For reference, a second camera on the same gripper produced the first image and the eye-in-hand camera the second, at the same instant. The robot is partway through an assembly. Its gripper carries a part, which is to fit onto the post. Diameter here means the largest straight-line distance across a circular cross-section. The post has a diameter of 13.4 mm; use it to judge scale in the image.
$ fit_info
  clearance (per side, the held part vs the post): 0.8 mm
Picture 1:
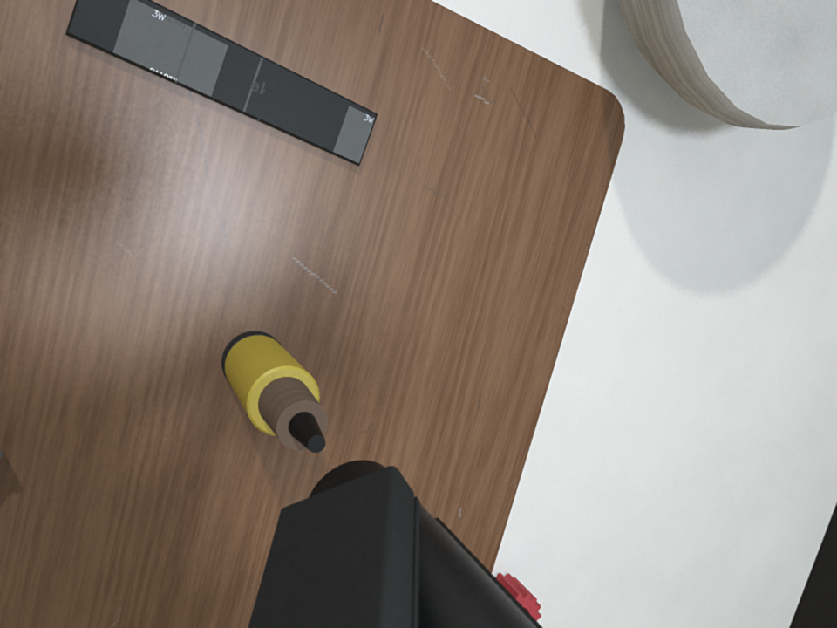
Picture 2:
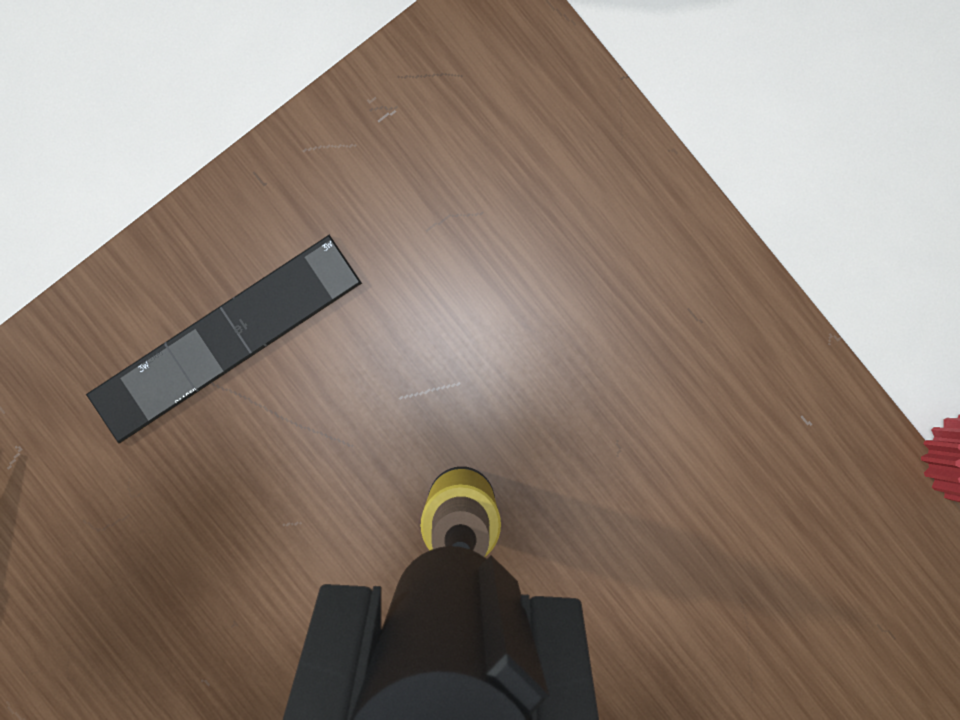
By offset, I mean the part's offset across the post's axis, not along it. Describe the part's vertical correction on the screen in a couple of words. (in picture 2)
Move it up

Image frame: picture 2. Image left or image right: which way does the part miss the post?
Image left

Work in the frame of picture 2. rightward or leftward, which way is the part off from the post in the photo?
leftward
